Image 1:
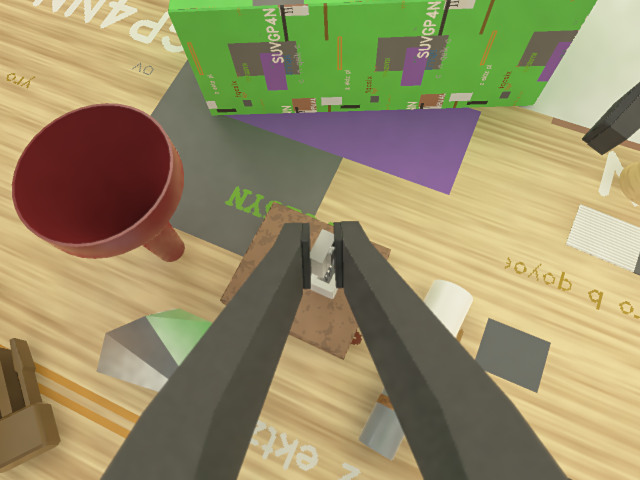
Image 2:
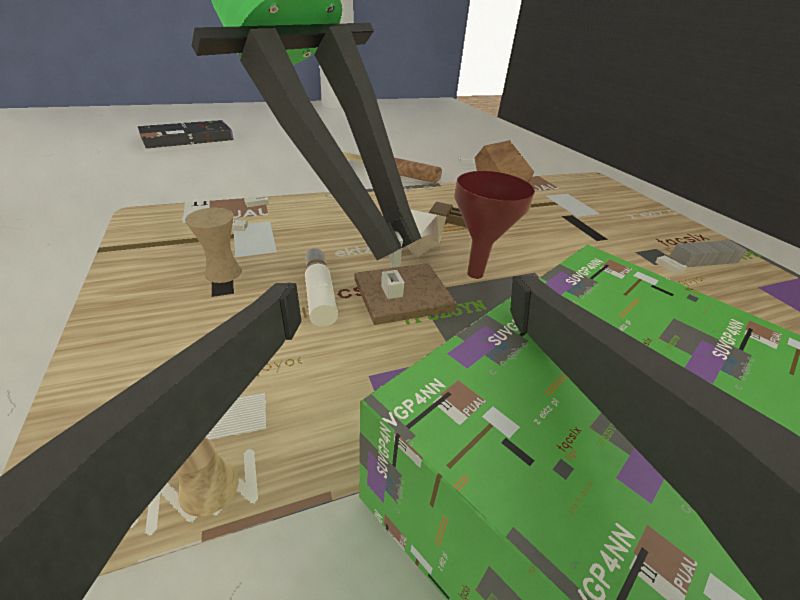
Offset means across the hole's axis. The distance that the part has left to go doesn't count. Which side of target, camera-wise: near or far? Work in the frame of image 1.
Near.

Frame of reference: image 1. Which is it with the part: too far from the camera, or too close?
Too close to the camera, 1.0 mm.

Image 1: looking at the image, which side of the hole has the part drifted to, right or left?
left

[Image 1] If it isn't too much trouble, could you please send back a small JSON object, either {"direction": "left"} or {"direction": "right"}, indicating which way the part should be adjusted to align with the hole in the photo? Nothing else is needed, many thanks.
{"direction": "right"}

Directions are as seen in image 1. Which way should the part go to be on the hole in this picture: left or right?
right

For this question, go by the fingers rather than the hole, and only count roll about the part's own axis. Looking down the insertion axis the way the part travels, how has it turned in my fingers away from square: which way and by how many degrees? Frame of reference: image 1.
Clockwise, 28 degrees

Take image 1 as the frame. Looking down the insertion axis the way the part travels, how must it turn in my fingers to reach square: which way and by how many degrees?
Counterclockwise, 28 degrees

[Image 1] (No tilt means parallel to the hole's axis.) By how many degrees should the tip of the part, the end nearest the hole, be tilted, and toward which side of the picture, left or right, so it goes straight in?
2° to the right
